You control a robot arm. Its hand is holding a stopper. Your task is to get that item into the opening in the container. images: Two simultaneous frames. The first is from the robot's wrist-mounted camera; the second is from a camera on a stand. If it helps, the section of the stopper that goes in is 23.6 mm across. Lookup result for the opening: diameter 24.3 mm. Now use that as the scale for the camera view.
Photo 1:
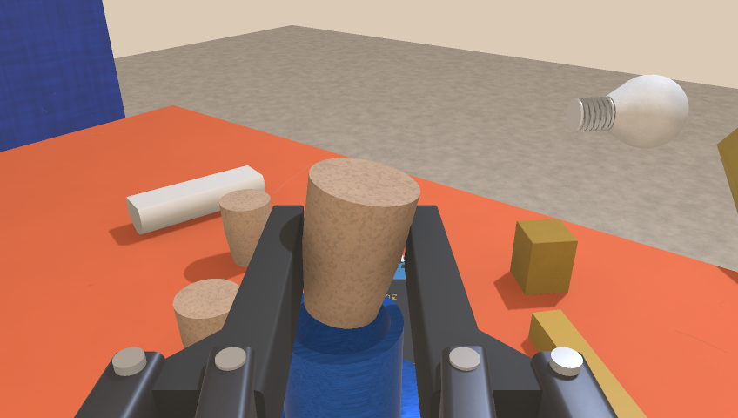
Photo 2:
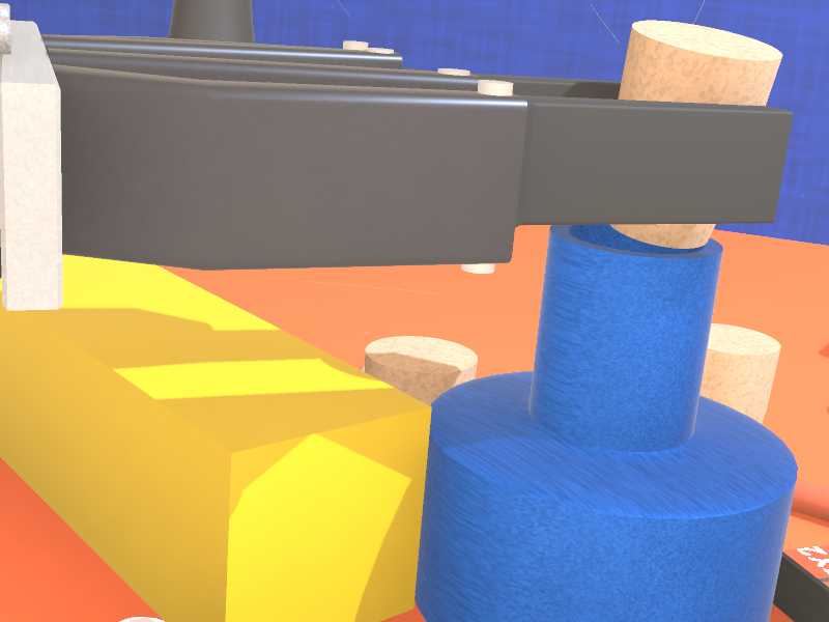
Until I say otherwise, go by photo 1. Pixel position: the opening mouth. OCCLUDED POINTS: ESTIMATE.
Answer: (340, 320)

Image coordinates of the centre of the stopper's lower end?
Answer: (341, 304)

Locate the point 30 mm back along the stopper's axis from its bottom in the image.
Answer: (362, 195)

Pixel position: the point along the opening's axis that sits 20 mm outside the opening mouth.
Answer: (338, 249)

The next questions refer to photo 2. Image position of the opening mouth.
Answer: (635, 237)

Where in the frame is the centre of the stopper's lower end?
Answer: (656, 227)

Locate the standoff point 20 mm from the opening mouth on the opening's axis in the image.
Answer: (651, 124)

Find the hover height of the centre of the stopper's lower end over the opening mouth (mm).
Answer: 1.8 mm

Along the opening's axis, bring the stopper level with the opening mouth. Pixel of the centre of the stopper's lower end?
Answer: (655, 237)

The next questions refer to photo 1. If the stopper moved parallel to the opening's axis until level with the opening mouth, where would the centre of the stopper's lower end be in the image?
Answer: (341, 310)

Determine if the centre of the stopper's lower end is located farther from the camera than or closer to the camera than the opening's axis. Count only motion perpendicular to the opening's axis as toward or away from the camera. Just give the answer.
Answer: farther

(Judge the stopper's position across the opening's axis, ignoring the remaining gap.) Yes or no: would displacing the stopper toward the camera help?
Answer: Yes

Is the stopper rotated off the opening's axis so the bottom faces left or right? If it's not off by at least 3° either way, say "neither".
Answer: left

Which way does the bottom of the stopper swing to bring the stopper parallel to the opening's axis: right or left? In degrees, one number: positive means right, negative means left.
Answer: 10

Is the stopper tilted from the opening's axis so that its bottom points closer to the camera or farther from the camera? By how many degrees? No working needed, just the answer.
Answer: 0°

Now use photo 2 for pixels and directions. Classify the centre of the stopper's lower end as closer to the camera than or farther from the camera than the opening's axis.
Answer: farther

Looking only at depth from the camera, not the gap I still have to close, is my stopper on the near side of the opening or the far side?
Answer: It's on the far side.

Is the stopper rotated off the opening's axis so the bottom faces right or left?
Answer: left
